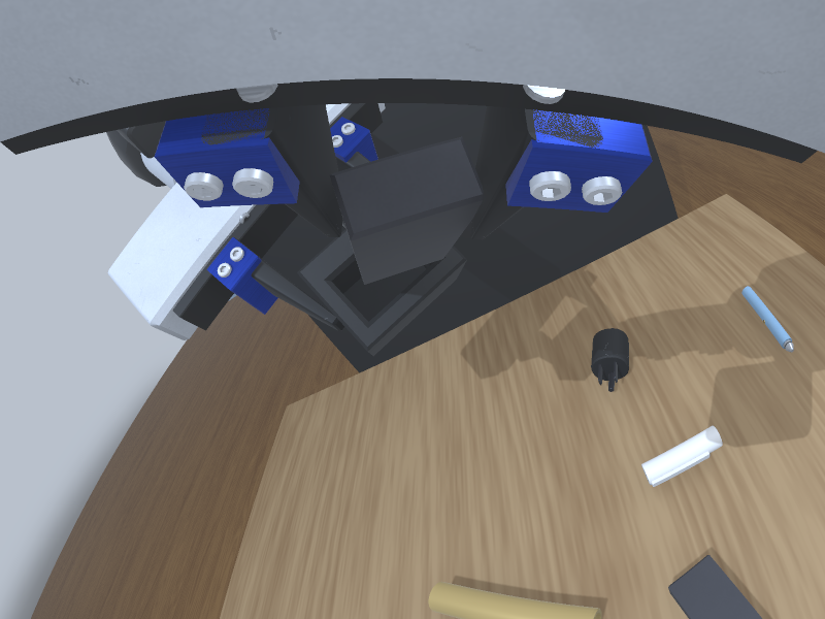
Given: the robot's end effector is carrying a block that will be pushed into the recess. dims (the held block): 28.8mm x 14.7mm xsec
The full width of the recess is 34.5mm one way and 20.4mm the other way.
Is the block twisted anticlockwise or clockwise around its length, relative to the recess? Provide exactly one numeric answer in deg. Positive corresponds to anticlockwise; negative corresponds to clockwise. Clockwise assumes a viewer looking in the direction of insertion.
-24
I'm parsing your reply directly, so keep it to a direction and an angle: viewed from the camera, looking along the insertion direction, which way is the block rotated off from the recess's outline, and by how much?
clockwise 24°
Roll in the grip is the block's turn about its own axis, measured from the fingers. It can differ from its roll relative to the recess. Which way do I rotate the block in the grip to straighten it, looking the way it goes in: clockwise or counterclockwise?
clockwise
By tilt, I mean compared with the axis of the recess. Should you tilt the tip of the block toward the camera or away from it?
toward
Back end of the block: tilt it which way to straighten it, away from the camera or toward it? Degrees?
Away from the camera, 5°
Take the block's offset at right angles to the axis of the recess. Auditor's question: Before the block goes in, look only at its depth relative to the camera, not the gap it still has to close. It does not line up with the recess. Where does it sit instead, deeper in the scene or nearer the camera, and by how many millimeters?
Deeper in the scene, 3.8 mm
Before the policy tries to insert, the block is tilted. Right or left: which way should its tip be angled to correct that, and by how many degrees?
Right, 2 degrees
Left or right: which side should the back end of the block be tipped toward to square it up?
Left
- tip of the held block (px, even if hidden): (397,252)
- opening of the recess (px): (384,268)
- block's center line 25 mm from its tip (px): (400,235)
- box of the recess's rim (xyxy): [330, 218, 438, 321]
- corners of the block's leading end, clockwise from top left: (355,247), (427,224), (439,257), (366,281)
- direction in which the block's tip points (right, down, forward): [-0.07, 0.07, 1.00]
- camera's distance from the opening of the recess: 15.8 cm
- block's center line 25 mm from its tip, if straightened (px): (396,228)
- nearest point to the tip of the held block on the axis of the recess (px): (384,264)
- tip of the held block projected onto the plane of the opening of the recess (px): (397,256)
